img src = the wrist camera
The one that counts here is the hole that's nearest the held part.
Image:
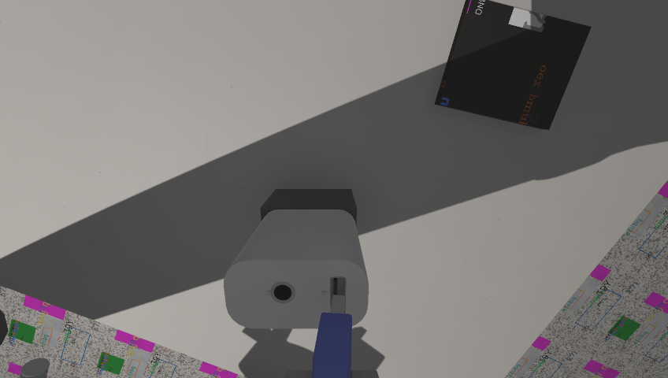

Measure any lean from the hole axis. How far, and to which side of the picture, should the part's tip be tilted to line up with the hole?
5° to the left
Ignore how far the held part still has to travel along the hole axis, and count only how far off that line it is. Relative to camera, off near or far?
Far
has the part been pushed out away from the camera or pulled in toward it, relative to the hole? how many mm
pushed out away from the camera, 1 mm
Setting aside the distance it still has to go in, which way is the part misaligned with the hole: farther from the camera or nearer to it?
Farther
